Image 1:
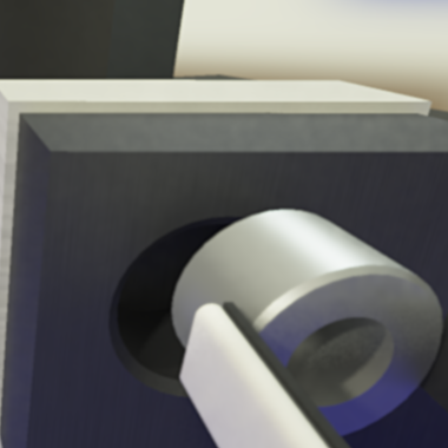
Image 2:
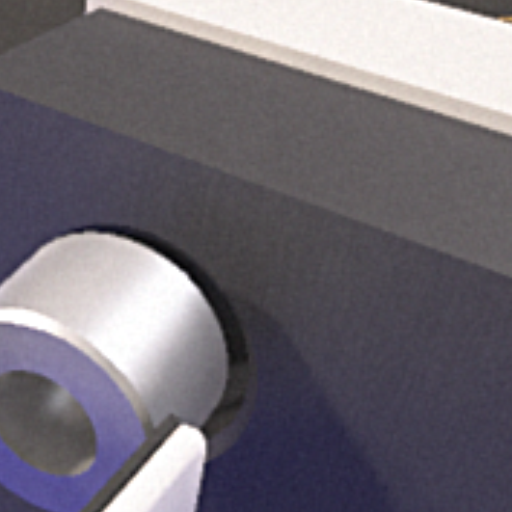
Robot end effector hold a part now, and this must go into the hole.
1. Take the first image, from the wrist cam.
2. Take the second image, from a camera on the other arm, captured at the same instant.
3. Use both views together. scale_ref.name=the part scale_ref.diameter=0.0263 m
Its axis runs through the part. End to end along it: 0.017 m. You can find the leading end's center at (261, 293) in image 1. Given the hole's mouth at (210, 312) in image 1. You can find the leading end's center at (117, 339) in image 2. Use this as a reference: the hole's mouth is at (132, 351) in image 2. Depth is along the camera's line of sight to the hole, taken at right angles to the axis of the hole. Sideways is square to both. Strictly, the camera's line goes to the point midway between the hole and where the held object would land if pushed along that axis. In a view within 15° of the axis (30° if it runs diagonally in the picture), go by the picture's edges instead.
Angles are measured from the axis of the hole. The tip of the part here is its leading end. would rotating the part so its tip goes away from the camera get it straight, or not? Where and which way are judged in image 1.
yes

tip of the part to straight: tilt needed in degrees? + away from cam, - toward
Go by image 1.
+6°

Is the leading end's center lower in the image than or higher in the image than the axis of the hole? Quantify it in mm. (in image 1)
7.2 mm higher
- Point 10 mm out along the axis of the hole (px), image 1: (240, 344)
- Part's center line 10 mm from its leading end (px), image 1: (304, 332)
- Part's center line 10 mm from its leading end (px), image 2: (72, 389)
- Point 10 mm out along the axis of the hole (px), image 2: (87, 390)
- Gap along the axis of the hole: 8.8 mm
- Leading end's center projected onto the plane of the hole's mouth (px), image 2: (157, 305)
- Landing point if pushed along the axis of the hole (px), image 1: (233, 268)

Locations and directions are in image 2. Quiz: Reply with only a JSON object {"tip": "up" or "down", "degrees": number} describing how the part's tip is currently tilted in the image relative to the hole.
{"tip": "up", "degrees": 6}
